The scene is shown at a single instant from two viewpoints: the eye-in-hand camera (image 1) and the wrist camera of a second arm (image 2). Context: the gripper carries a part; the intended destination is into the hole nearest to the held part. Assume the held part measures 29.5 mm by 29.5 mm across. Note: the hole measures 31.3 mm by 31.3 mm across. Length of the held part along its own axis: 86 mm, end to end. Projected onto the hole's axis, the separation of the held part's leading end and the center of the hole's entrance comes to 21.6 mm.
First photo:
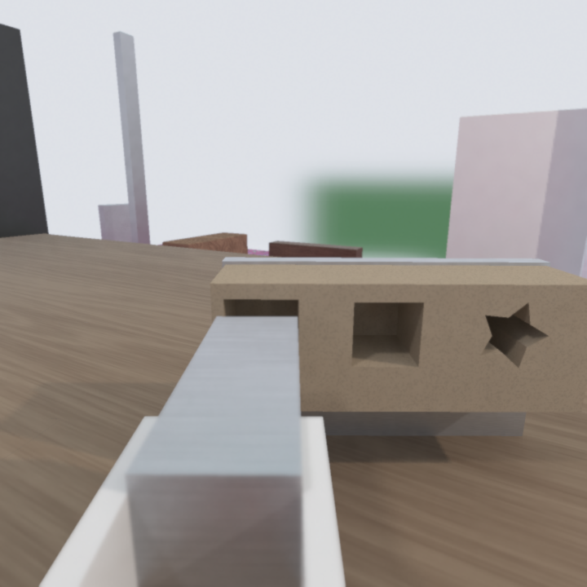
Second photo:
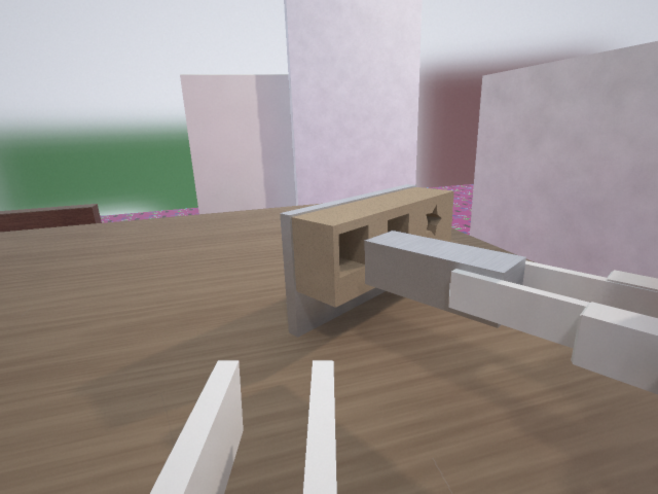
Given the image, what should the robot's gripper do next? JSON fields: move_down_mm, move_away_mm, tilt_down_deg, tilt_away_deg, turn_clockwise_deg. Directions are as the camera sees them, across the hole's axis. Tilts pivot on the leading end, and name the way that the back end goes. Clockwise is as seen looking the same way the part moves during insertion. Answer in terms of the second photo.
{"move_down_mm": 0.3, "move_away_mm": 0.1, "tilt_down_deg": 0, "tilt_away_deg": 0, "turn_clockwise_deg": 0}
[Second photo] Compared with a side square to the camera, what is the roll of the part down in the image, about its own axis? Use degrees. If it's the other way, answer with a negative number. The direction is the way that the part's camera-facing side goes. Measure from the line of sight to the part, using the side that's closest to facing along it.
24
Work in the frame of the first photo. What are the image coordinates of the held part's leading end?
[257, 354]
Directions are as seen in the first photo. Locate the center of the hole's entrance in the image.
[261, 335]
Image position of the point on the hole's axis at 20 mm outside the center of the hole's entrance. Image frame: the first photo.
[258, 353]
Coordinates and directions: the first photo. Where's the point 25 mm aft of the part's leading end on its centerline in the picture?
[251, 385]
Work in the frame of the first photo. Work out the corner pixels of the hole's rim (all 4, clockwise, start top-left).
[223, 299], [298, 299], [298, 369], [225, 368]
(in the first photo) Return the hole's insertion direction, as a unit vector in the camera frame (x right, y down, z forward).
[0.00, -0.25, 0.97]
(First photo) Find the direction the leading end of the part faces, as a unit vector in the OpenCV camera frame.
[0.00, -0.25, 0.97]
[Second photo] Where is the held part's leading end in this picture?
[379, 256]
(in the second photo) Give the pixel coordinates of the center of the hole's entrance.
[354, 250]
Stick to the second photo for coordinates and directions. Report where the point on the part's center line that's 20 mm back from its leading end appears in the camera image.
[404, 263]
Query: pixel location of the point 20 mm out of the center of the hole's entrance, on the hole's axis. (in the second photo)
[377, 256]
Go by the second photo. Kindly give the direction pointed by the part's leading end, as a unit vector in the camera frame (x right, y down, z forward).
[-0.71, -0.19, 0.68]
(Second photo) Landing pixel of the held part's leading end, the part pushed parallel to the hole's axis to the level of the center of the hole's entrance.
[354, 250]
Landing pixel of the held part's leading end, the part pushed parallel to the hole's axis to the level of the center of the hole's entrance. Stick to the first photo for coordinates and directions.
[261, 334]
